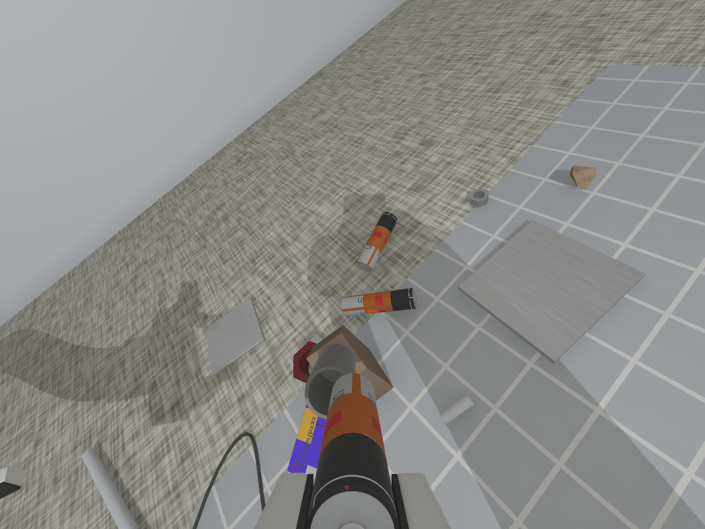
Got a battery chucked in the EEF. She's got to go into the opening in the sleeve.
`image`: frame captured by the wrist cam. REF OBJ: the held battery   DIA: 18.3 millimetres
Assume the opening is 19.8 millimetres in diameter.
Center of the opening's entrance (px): (330, 392)
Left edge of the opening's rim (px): (308, 390)
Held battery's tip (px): (352, 394)
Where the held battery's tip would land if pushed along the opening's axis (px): (352, 392)

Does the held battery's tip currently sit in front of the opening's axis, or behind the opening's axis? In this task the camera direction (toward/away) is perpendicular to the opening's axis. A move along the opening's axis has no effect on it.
In front

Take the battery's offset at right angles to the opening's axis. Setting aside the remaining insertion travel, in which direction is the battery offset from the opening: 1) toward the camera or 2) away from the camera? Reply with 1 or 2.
1
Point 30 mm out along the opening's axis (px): (322, 430)
